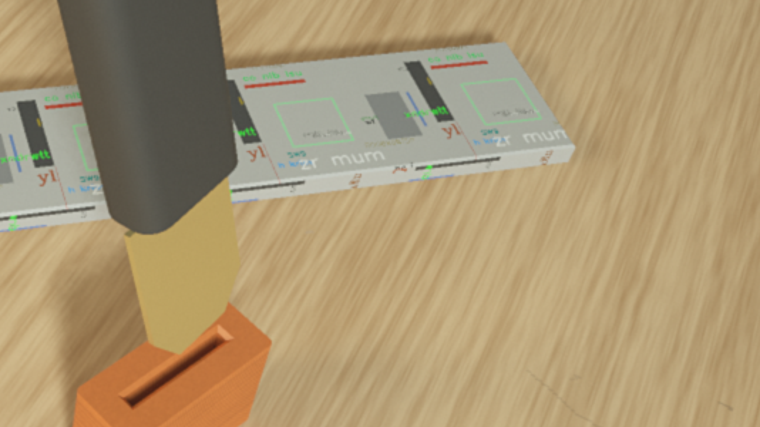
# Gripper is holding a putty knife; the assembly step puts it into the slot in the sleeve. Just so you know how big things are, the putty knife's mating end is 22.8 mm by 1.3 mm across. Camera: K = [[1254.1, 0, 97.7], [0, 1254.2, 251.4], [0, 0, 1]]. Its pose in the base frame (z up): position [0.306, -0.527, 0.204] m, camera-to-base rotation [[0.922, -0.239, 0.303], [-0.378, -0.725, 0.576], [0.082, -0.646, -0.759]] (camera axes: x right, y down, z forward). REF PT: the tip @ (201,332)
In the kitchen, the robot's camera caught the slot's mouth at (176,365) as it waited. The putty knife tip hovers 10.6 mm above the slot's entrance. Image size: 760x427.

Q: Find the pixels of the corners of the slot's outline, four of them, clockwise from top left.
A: (124,395), (218,329), (227,337), (133,404)
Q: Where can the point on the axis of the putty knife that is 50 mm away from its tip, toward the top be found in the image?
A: (161,119)
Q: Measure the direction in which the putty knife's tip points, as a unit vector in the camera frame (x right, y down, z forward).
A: [0.18, 0.68, 0.71]
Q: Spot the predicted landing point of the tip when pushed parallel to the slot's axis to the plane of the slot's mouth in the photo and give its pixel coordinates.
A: (192,366)
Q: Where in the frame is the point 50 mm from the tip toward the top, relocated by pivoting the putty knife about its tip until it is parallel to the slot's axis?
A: (250,130)
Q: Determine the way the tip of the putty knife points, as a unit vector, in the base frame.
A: [0.21, -0.15, -0.96]
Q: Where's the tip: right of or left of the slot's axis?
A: Right
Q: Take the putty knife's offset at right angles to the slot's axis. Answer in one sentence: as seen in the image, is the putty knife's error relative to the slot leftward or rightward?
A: Its error is rightward.
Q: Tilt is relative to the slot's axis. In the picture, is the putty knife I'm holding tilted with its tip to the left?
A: No
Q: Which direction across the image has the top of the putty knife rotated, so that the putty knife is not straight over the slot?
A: Left
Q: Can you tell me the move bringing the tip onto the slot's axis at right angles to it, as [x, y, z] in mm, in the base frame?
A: [-2.7, 1.1, 0.0]
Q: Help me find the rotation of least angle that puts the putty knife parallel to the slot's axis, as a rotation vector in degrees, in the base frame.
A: [9, 12, 0]
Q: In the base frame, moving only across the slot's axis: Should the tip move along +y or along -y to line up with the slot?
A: +y
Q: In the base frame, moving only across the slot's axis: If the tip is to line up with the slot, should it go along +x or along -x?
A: -x
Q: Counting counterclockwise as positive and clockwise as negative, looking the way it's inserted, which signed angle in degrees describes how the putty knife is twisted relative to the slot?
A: 5°
